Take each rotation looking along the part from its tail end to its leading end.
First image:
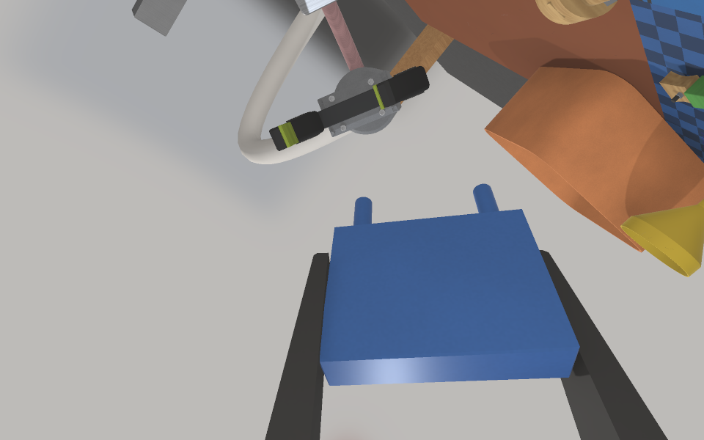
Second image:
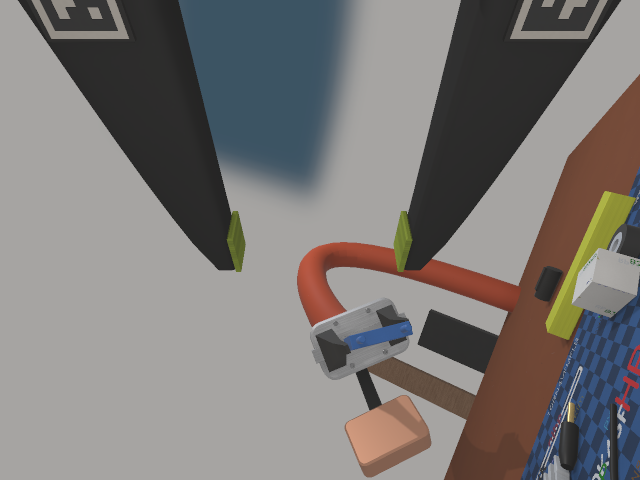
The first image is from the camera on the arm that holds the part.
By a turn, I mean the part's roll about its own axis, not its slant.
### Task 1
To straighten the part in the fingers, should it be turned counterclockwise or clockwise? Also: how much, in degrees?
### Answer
8° clockwise
